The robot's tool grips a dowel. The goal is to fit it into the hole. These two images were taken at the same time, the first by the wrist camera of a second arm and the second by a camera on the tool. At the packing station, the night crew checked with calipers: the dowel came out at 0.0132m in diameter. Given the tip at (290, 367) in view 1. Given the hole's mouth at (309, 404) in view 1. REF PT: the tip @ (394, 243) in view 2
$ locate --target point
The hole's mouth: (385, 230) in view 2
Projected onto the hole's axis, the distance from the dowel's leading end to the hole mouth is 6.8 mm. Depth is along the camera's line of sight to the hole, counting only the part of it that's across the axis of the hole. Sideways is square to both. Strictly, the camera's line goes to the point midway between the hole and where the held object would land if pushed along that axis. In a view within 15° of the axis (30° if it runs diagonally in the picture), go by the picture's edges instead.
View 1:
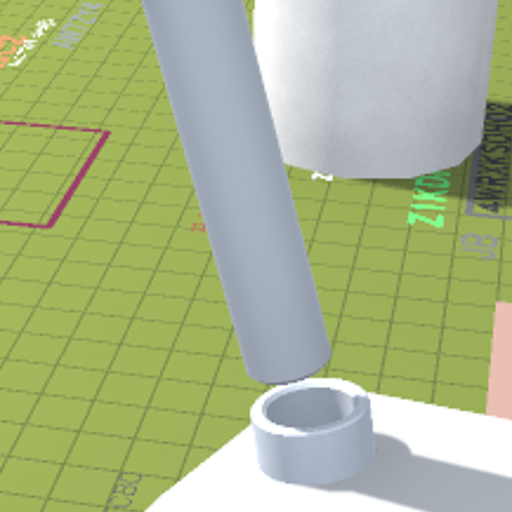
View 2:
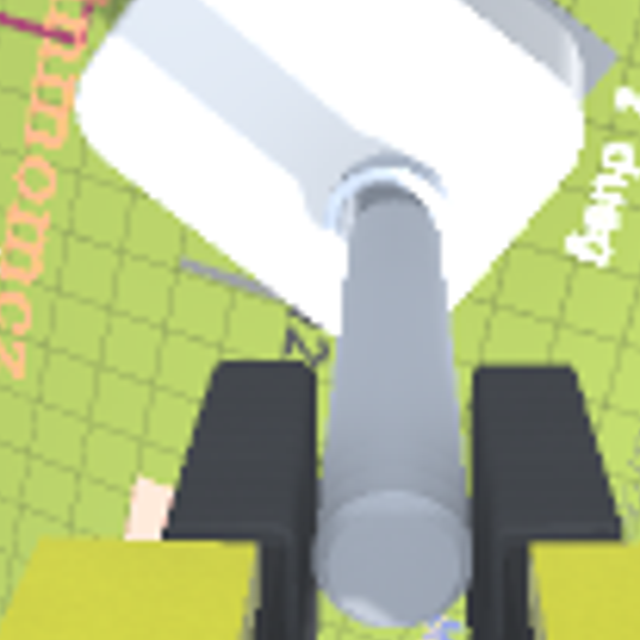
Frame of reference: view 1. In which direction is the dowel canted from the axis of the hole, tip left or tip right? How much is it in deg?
6.6 deg right

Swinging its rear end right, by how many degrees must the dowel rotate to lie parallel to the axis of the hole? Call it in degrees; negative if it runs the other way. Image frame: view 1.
6.6

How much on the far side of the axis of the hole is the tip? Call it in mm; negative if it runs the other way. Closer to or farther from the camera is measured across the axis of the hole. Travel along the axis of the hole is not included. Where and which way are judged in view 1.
-0.2

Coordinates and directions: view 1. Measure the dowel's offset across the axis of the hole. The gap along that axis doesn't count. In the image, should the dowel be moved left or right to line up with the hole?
Right

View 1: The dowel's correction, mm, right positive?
2.2 mm
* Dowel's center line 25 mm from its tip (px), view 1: (250, 218)
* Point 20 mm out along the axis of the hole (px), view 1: (294, 286)
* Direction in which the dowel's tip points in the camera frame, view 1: [0.27, 0.86, 0.43]
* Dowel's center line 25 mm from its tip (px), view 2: (394, 304)
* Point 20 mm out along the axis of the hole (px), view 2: (366, 274)
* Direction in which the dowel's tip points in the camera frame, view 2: [-0.01, -0.24, 0.97]
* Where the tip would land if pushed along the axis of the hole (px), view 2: (400, 229)
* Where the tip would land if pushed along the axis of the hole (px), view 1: (295, 406)
